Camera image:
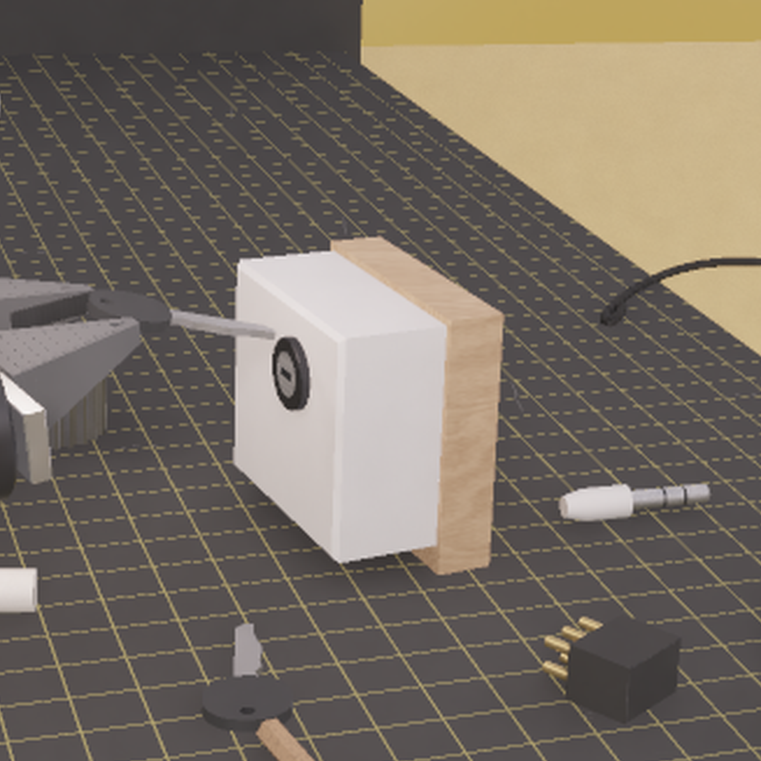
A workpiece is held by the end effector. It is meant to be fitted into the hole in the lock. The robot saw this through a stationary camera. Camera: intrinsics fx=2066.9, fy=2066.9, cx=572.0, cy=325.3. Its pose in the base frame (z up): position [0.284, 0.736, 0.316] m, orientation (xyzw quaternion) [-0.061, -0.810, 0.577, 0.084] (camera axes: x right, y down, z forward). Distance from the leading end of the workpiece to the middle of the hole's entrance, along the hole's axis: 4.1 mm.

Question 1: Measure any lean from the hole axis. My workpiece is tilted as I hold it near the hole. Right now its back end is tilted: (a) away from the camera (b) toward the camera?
a
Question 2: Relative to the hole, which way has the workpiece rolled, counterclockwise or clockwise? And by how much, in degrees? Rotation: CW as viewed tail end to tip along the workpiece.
Can't tell exactly from this view: probably between 37 degrees clockwise and 5 degrees counterclockwise. I'd look again from closer, or from another side.
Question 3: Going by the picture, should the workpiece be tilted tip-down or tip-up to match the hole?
tip-up
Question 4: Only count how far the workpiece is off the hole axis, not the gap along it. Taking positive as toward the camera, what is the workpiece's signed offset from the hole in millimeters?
+4.8 mm
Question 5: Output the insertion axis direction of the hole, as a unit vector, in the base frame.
[-0.94, -0.33, 0.00]
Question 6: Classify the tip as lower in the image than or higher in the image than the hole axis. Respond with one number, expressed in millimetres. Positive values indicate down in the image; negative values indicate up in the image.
-12.2
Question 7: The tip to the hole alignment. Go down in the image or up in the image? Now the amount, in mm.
12.2 mm down
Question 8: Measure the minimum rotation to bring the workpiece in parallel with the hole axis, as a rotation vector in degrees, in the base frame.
[-4, 12, 12]
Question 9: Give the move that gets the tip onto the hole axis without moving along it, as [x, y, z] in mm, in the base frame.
[0.0, 0.0, -13.1]
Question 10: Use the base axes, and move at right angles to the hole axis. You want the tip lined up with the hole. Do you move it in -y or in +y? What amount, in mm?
0.0 mm
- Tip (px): (274, 335)
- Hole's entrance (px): (286, 374)
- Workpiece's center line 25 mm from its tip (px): (193, 321)
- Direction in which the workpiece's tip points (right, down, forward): [0.91, 0.16, 0.38]
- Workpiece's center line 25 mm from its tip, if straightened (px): (195, 344)
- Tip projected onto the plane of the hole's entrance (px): (287, 333)
